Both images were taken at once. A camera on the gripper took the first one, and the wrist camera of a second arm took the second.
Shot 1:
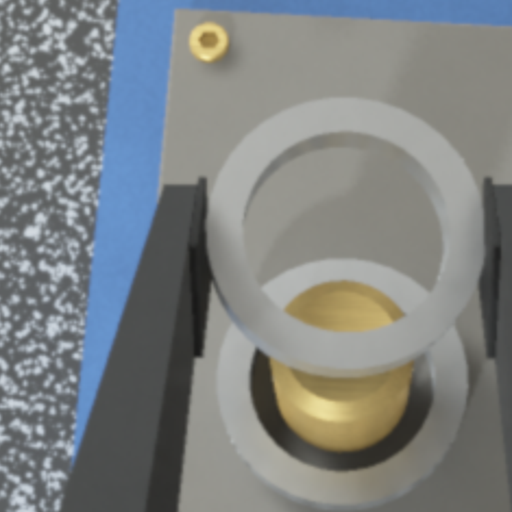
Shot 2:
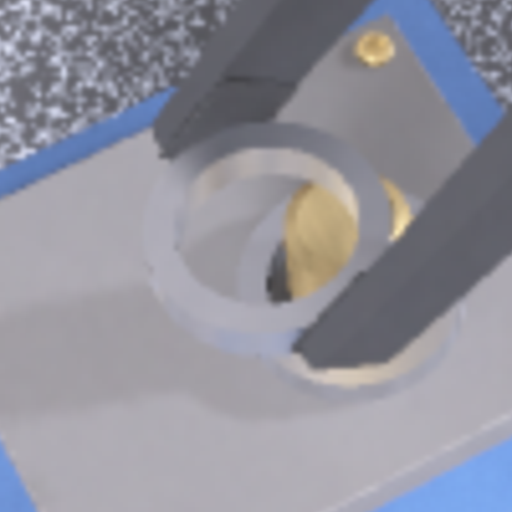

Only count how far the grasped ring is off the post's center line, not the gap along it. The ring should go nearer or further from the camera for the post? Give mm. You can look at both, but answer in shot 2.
Further, 5 mm.

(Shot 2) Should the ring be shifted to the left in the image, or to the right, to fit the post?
It should be shifted to the right.

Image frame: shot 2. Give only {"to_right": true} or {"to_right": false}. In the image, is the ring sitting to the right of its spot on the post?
{"to_right": false}

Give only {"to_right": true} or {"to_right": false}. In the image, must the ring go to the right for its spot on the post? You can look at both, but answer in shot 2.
{"to_right": true}

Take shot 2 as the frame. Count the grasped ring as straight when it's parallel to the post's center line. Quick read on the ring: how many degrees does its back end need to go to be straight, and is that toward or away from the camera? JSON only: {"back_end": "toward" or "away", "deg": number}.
{"back_end": "toward", "deg": 5}

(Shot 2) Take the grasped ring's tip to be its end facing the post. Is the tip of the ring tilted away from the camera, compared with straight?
No
